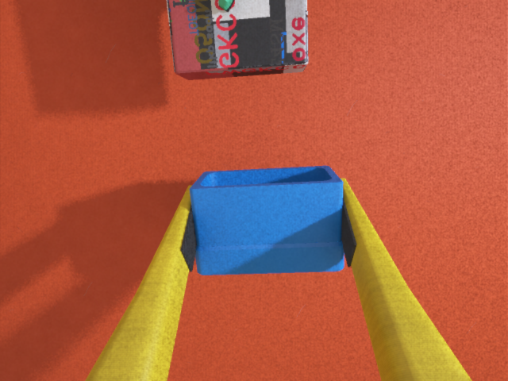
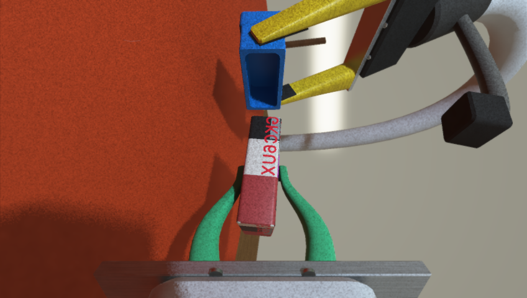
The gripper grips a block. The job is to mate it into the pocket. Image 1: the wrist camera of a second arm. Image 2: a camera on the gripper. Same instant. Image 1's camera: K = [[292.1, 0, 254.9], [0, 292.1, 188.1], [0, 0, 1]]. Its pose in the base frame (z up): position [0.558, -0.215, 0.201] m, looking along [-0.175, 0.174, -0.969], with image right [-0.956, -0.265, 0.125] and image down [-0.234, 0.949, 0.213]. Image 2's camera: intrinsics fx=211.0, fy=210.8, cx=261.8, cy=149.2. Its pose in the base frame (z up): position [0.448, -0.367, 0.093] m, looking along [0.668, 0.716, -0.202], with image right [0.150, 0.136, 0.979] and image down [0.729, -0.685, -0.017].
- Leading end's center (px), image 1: x=242, y=72
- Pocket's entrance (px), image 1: x=265, y=176
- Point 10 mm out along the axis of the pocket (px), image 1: x=264, y=156
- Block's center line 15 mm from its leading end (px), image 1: x=240, y=36
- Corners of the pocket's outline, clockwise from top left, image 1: x=209, y=172, x=323, y=167, x=333, y=180, x=198, y=186
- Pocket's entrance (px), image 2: x=263, y=84
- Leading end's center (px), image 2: x=265, y=137
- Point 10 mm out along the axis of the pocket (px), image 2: x=262, y=93
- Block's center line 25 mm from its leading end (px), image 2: x=262, y=166
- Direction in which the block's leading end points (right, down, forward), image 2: [0.09, -0.88, 0.46]
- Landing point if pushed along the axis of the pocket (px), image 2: x=265, y=90
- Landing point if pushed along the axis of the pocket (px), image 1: x=249, y=178

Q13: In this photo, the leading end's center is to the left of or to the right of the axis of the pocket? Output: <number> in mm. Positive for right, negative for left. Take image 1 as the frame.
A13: -7.9

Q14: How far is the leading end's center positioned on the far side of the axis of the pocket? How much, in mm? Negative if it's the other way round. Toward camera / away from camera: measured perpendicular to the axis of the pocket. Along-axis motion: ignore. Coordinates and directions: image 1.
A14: -1.9

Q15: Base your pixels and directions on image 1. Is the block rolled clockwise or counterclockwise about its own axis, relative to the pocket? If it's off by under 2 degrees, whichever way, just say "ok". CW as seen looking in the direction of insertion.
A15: ok

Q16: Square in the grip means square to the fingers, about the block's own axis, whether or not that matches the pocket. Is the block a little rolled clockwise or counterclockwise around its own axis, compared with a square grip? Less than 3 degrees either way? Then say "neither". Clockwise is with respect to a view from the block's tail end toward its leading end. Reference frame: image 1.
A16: neither

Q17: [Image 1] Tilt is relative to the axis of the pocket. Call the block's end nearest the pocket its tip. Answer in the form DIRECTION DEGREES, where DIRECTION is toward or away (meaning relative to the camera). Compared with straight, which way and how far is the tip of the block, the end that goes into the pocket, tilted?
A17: toward 4.9

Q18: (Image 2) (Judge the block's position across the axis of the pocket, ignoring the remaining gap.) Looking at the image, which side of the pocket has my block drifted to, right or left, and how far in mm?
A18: Right, 2.3 mm
